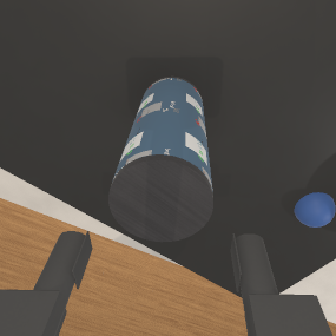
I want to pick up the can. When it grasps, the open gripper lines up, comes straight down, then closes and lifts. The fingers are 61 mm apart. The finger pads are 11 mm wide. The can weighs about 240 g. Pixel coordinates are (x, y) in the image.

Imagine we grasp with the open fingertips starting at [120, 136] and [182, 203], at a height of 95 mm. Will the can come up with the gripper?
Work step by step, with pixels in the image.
Way in: clear.
The fingers overlap it by 39 mm from their tips.
Width at the pads: 51 mm
Once gripped, the pads press on it about 10° from head-on.
Weight: about 240 g
Center of mass: [168, 142], 10 mm horizontally from the middle of where it's gripped
The pads can hold that.
Answer: Yes
